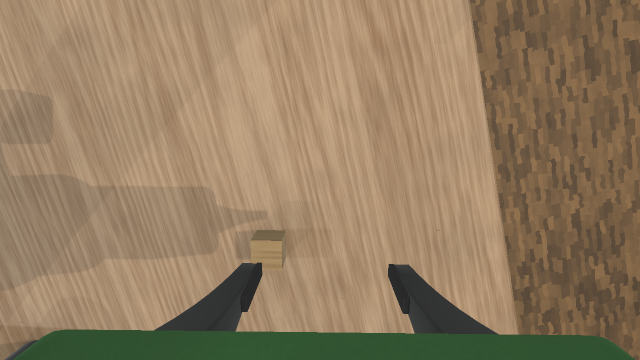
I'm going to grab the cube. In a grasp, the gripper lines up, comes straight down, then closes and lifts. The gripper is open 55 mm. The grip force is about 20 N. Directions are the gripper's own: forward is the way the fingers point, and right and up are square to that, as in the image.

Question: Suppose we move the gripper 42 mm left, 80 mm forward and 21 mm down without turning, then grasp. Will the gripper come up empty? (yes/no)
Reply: yes

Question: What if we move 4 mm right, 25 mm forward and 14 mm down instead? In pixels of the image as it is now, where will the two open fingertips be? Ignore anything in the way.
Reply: (279, 272) and (385, 273)

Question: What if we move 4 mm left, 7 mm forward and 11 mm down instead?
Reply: (257, 285) and (375, 286)
